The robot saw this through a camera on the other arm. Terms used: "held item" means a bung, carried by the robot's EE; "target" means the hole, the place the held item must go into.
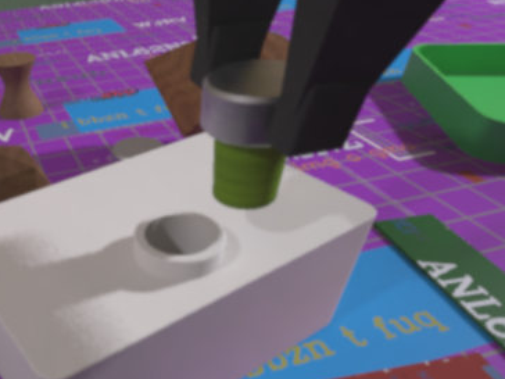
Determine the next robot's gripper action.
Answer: Swing the bung's top 2 degrees to the right, pivoting on its leading end. Move the bung 16.0 mm to the left and 11.8 mm toward the viewer. Then slide it straight in.
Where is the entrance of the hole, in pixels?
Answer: (179, 233)
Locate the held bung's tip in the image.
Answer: (244, 192)
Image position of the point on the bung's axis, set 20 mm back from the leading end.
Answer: (254, 122)
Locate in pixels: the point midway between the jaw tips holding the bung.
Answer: (258, 110)
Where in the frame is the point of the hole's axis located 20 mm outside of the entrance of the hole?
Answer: (185, 168)
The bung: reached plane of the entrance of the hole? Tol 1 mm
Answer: no
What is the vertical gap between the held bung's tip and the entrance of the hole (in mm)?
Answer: 7.8
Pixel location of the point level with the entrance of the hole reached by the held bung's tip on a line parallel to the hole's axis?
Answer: (239, 216)
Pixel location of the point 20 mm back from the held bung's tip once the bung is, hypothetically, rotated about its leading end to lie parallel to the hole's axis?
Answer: (257, 121)
